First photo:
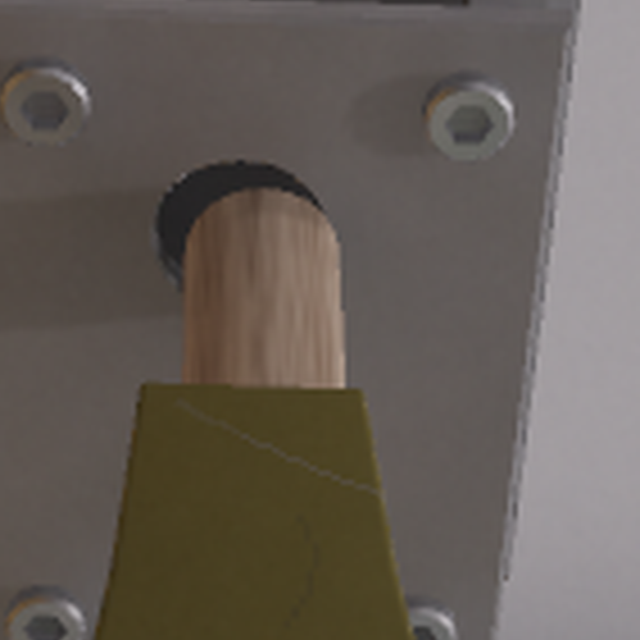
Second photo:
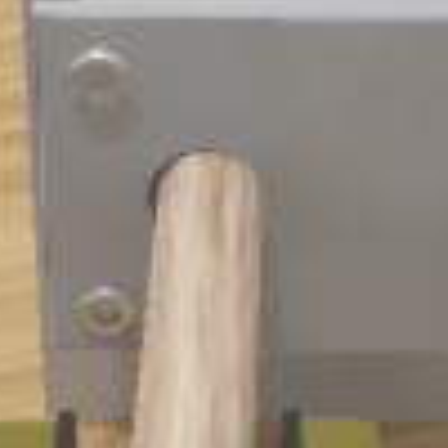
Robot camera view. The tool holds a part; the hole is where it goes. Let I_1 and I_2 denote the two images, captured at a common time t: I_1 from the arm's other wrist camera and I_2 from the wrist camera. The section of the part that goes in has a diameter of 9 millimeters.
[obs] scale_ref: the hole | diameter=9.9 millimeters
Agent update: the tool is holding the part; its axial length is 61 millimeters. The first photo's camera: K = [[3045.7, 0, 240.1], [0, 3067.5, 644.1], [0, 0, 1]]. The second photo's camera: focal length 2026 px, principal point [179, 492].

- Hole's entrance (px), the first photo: [238, 236]
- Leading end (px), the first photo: [261, 255]
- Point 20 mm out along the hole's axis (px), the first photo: [238, 441]
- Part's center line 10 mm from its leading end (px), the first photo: [263, 350]
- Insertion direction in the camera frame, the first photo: [0.00, -0.65, 0.76]
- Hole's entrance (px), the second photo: [205, 201]
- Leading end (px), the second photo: [210, 196]
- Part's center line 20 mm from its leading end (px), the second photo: [200, 335]
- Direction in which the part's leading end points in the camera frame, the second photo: [0.05, -0.66, 0.75]
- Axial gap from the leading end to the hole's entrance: 1.3 mm
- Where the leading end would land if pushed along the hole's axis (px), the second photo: [210, 188]
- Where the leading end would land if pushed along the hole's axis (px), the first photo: [261, 243]
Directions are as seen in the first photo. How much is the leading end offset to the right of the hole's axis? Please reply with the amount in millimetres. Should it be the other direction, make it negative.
1.4
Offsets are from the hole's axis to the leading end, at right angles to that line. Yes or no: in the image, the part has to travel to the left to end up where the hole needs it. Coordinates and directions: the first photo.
Yes
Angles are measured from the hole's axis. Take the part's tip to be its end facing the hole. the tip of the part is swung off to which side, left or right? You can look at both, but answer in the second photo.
right
